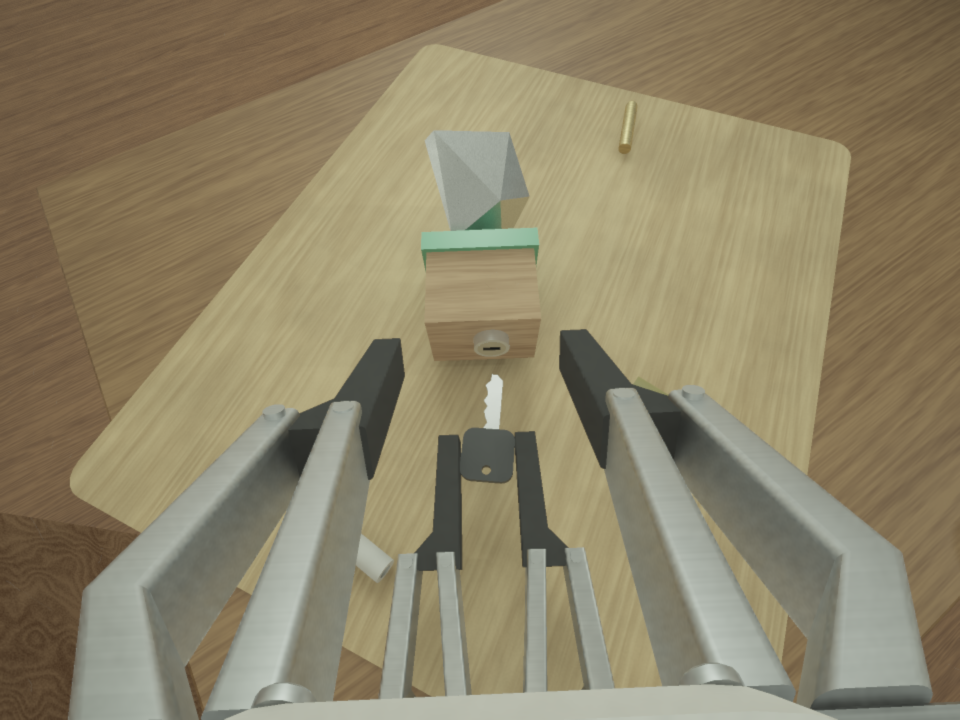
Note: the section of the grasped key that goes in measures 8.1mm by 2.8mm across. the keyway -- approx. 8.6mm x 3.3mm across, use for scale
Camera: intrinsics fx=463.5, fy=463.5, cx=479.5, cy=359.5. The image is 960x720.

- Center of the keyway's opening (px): (491, 348)
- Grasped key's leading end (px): (494, 376)
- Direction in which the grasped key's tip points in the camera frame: [0.09, -0.89, 0.45]
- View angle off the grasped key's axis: 65°
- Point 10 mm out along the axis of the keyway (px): (492, 367)
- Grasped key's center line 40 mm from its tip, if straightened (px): (498, 459)
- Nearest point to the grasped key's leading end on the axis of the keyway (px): (492, 375)
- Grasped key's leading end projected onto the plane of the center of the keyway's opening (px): (493, 349)

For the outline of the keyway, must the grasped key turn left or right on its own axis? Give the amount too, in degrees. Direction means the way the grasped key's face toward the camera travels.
Unclear from this view: somewhere between 6° left and 22° right. A closer look or another angle would help.

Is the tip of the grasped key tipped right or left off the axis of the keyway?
Right

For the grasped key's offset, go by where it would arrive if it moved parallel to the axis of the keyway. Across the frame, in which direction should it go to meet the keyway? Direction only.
left

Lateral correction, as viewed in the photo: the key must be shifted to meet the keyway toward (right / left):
Left
